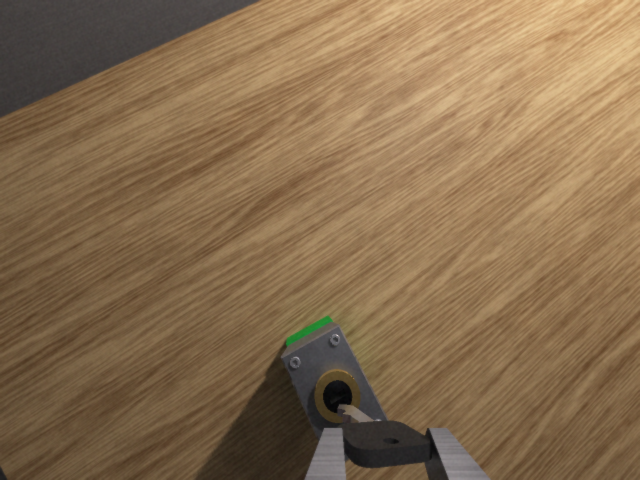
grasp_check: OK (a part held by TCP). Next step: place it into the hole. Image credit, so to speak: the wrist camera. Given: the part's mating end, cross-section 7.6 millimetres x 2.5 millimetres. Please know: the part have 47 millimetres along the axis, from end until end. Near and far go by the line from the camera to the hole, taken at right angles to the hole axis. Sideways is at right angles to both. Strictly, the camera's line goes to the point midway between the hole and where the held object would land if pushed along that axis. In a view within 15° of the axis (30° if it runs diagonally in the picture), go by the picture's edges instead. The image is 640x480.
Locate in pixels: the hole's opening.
(337, 396)
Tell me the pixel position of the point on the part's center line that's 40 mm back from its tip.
(386, 444)
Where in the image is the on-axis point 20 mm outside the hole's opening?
(342, 411)
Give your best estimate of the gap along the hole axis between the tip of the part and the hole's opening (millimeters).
16.2 mm
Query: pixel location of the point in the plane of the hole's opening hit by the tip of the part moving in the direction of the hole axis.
(337, 396)
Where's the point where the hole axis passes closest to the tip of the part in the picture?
(341, 408)
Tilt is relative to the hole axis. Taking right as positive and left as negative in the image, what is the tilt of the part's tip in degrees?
-11.2°
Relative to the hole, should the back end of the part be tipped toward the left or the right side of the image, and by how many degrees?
Toward the left side, 11.2 degrees
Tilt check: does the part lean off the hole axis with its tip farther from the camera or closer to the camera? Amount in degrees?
Farther, 0.8 degrees
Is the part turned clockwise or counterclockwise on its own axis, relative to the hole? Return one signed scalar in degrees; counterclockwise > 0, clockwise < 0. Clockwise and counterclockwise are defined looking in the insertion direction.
-27.7
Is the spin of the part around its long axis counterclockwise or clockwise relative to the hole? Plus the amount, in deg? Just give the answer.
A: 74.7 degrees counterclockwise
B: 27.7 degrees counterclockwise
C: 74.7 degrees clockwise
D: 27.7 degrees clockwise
D
